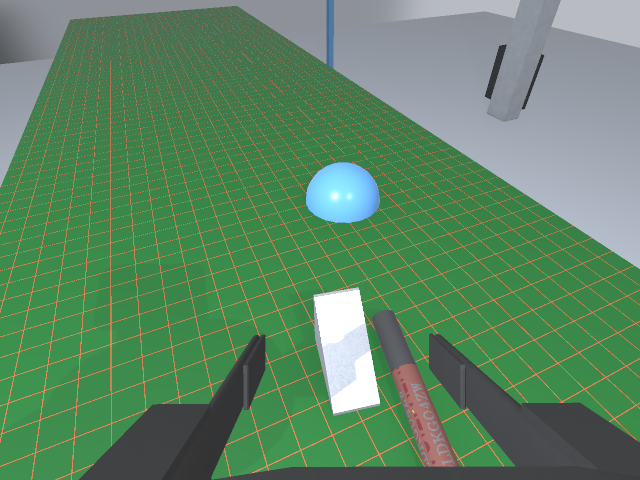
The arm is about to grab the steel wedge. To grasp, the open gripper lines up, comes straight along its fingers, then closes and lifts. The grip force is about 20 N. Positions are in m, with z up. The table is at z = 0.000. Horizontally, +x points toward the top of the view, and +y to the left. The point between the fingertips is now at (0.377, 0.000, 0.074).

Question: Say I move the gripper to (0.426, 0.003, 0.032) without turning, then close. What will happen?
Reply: It's held firmly, and lifts cleanly.

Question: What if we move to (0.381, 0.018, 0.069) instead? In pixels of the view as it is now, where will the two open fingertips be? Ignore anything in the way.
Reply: (227, 350) and (383, 349)

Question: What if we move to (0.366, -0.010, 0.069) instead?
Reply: (288, 380) and (457, 380)
